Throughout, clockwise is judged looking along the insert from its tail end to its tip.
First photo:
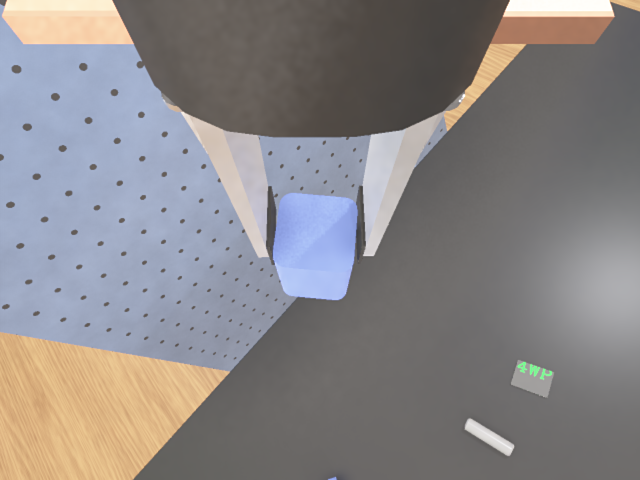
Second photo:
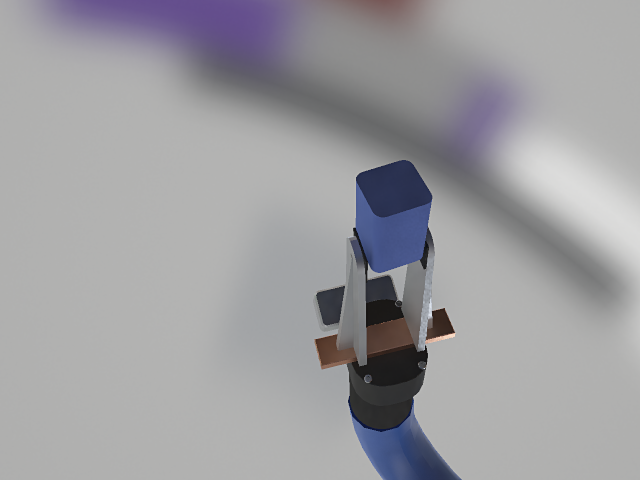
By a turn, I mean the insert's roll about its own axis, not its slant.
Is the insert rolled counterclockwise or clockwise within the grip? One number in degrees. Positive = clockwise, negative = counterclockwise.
6

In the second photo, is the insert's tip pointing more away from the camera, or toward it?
Toward

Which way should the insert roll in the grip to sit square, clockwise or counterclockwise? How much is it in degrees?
6° counterclockwise

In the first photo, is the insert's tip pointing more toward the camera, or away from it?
Away
